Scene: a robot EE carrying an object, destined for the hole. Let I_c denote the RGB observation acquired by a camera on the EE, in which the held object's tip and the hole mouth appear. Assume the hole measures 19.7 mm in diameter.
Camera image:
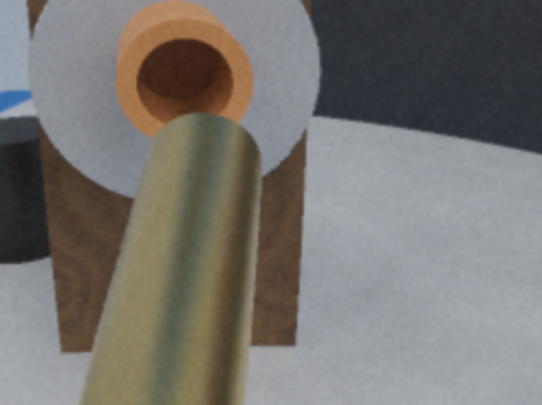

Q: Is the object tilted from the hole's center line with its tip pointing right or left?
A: right
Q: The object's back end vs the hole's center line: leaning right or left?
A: left
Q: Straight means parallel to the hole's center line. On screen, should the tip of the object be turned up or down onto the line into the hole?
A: down
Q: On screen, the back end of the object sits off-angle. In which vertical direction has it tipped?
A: Down
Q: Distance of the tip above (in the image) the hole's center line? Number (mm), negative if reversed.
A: -5
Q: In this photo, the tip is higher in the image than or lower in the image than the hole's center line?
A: lower
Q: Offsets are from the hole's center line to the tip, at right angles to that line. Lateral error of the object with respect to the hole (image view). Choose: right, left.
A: Right
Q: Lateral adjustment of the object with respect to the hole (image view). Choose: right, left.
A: Left
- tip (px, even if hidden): (205, 160)
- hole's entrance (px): (185, 83)
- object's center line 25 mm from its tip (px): (191, 240)
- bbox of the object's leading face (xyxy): [154, 115, 256, 202]
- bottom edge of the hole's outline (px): (183, 127)
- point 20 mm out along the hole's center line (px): (191, 103)
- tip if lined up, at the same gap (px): (200, 129)
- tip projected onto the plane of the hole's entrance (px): (188, 107)
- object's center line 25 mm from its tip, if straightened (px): (219, 208)
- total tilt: 14.9 deg
